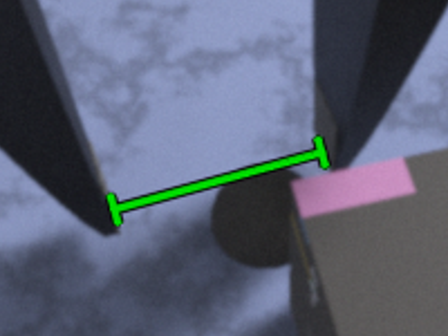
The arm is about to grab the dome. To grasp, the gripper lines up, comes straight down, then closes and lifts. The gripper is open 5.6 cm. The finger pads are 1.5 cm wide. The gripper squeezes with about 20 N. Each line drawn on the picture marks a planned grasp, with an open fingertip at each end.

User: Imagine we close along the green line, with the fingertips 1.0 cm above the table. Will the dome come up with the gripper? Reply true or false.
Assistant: false
